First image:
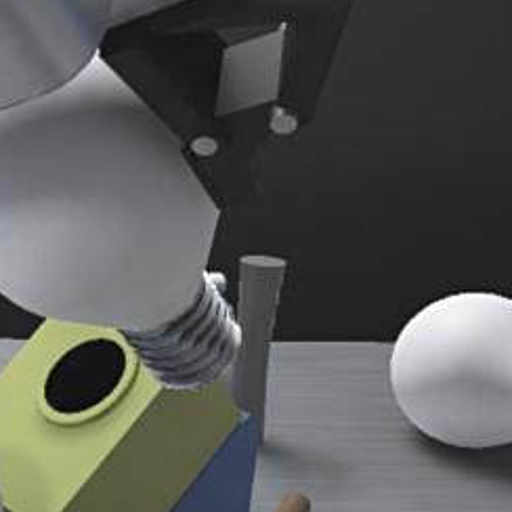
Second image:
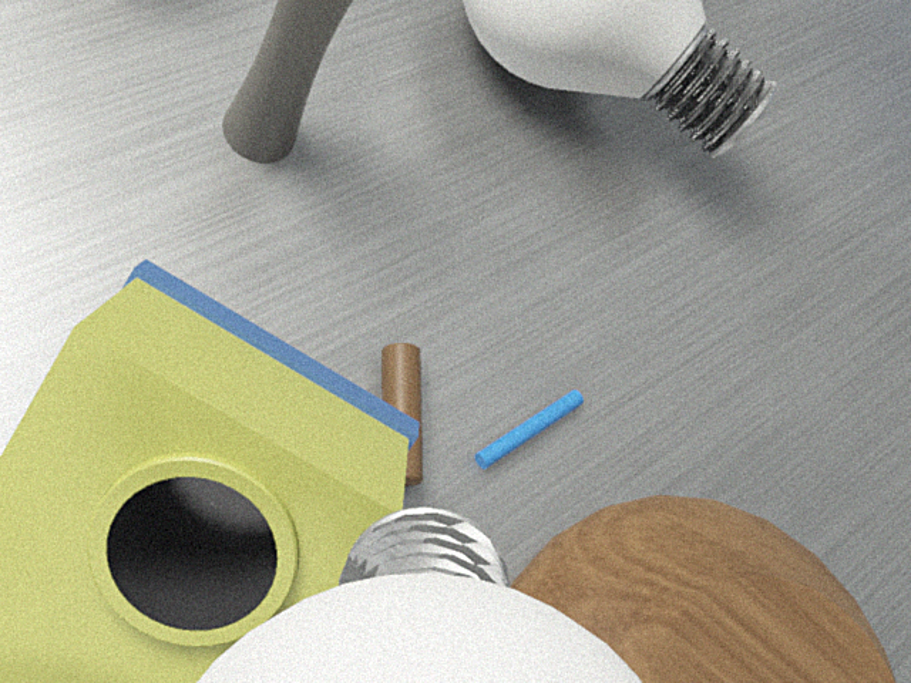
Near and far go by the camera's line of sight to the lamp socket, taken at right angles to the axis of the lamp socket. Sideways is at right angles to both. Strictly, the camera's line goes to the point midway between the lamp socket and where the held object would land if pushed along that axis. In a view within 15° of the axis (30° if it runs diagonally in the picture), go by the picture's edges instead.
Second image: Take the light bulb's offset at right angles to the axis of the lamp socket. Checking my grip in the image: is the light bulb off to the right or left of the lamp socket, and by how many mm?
Right, 35.6 mm
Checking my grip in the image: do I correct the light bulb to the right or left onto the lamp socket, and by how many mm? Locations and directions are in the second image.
Left, 35.6 mm
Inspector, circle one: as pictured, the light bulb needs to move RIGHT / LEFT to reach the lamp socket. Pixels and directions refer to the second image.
Left
